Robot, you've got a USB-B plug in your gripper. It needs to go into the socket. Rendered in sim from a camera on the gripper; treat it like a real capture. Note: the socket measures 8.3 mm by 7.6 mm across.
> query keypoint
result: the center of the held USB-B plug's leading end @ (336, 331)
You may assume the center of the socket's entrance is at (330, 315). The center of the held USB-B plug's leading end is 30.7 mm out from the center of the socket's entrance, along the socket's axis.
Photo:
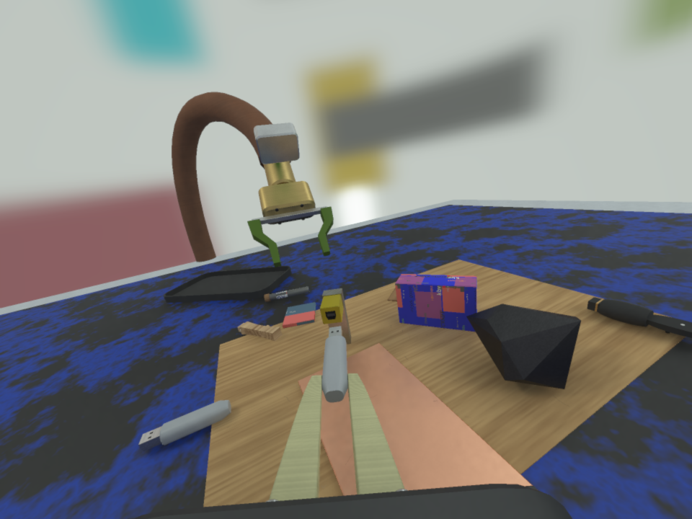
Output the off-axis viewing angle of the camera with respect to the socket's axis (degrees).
31
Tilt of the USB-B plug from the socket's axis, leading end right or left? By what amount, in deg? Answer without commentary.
4° left
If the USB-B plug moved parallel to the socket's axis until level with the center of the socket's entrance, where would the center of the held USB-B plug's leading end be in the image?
(339, 308)
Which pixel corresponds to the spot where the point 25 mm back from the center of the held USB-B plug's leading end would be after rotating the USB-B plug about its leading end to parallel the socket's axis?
(332, 356)
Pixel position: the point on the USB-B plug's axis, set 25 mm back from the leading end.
(335, 356)
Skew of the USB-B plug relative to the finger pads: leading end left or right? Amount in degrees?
2° right
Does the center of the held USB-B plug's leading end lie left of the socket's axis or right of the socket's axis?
Right
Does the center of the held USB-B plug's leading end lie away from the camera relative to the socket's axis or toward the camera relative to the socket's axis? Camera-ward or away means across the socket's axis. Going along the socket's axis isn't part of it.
Toward
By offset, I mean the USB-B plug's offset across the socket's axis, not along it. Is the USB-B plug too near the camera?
Yes
